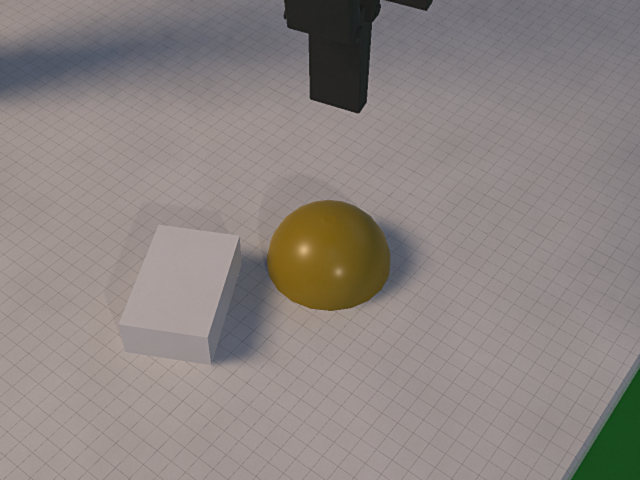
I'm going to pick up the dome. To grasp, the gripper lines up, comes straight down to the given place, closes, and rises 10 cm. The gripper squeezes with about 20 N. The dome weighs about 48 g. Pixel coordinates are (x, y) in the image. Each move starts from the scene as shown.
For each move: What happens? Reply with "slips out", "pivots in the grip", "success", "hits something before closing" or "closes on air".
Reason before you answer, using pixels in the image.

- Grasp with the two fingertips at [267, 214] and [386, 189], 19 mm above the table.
Way in: clear.
The fingers overlap it by 11 mm from their tips.
They meet a corner or a slope.
That's too steep for friction to hold.
Answer: slips out

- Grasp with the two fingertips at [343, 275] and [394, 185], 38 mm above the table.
Way in: clear.
Between the pads: nothing. They close 6 mm short of it.
Answer: closes on air
